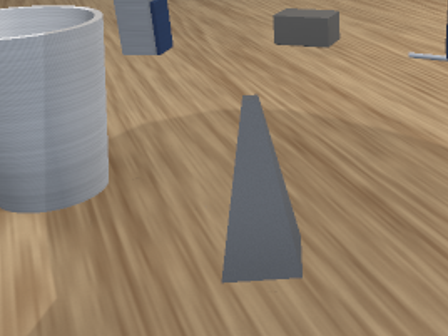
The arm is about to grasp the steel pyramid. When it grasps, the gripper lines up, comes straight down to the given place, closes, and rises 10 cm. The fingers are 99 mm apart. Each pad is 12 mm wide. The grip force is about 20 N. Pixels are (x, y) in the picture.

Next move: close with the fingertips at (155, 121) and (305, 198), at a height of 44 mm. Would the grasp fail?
Yes
